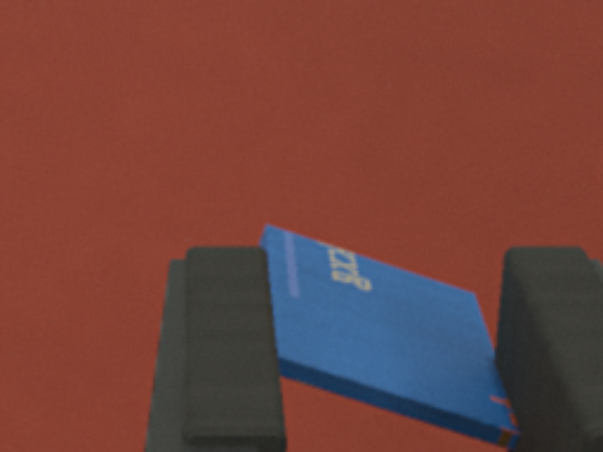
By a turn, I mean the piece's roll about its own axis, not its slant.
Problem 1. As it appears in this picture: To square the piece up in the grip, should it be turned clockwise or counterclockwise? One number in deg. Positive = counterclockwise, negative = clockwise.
19

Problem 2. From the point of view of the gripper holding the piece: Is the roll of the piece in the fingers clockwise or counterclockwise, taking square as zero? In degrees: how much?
19 degrees clockwise

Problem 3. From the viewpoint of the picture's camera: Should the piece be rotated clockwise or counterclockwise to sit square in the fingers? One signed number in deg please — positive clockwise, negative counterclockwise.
-19
